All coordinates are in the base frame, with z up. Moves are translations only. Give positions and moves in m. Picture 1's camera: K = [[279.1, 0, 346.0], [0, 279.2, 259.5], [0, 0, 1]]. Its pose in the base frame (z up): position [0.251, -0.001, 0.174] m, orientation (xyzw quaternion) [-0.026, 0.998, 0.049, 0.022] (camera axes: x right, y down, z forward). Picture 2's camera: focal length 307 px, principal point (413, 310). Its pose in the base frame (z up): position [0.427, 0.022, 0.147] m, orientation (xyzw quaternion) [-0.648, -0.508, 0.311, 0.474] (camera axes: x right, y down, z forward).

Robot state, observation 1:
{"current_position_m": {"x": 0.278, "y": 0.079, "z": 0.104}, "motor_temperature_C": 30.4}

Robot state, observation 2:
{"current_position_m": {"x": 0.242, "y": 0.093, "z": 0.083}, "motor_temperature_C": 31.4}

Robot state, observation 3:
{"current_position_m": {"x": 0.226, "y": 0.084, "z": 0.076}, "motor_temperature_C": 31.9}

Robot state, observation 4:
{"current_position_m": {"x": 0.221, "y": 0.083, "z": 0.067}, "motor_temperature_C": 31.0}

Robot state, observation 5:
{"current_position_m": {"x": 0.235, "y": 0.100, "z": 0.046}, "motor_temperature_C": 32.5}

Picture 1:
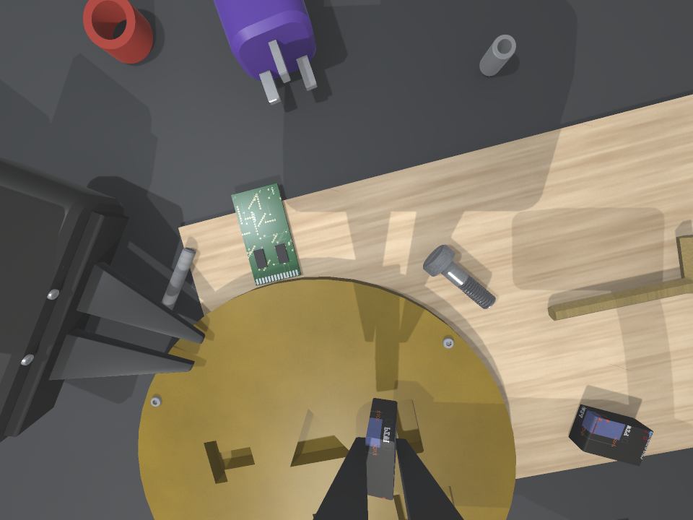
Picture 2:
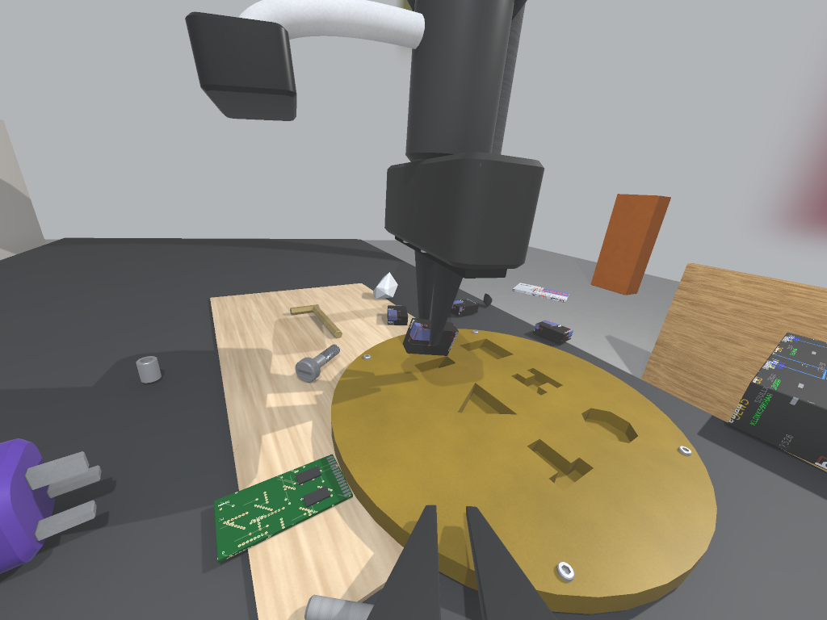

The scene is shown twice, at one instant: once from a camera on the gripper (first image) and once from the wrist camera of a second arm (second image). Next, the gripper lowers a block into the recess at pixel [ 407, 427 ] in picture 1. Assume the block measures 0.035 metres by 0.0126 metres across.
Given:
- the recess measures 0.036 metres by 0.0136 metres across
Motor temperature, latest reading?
32.5 C
